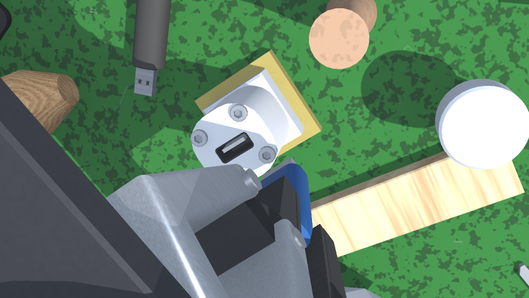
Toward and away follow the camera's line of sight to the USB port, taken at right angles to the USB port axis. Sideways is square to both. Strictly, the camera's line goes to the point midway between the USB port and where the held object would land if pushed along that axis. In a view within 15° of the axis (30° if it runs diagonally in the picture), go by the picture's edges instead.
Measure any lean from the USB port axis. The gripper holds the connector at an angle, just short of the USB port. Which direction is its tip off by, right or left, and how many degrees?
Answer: Left, 8 degrees

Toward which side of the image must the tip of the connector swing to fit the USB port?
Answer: Right

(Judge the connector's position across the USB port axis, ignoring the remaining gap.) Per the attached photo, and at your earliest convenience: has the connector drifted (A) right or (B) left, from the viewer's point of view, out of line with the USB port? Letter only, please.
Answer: A

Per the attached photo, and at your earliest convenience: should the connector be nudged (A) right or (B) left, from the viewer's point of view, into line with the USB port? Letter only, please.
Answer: B
